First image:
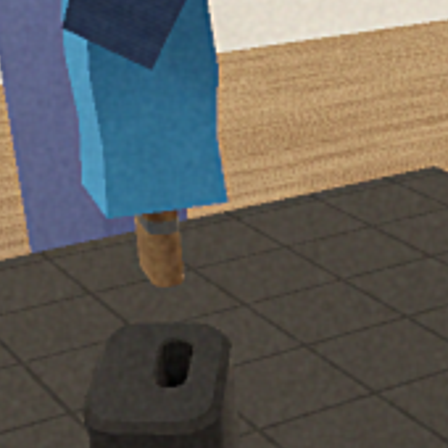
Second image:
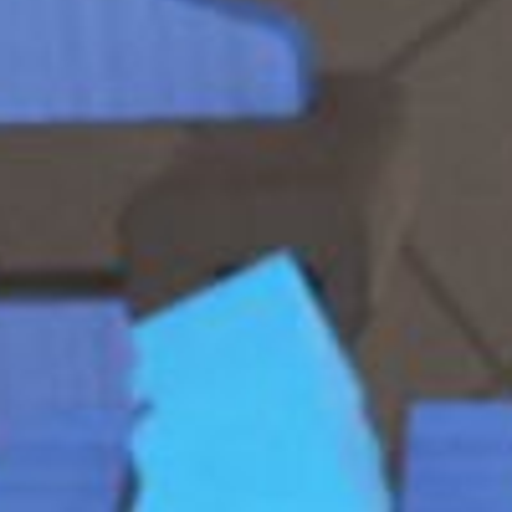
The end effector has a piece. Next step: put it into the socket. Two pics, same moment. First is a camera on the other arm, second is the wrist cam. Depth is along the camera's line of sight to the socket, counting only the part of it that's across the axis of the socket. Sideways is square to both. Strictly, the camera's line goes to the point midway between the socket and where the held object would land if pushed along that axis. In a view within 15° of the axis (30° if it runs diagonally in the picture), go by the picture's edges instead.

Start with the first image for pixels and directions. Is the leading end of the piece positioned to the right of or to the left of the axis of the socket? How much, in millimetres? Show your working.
Leading end at (161, 273), socket at (173, 361)
Gap along the axis ≈ 11.9 mm
Pushed straight in, it lands at (173, 361)
Its miss has a component of 0.0 px to the right
Scale that way ≈ 8.75 px/mm
Offset = 0.0 / 8.75 = 0.0 mm
Final answer: 0.0 mm
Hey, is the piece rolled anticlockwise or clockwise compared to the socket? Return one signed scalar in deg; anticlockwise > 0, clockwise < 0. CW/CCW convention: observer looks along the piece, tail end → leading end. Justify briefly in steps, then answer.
Across its leading end, its midline runs from (147, 275) to (176, 271)
Matched to the socket, that would run from (146, 273) to (176, 273)
So it's rolled about 23° anticlockwise
Final answer: +23
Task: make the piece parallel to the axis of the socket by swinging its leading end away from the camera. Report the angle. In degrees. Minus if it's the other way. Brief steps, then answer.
If it were straight, the piece would be seen about 58° from end-on
It's seen about 70° from end-on
Its tail end leans 70 - 58 = 12° further from the camera, so its leading end points nearer to the camera
Final answer: +12
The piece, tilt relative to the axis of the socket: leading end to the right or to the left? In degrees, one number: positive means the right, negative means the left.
-2
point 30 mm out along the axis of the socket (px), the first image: (140, 114)
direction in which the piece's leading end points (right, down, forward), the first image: [0.01, 0.85, 0.52]
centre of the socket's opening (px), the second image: (264, 288)
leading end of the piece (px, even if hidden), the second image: (241, 329)
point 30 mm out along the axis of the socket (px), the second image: (201, 404)
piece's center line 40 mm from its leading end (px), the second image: (272, 503)
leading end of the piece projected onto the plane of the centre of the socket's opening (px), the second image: (264, 288)
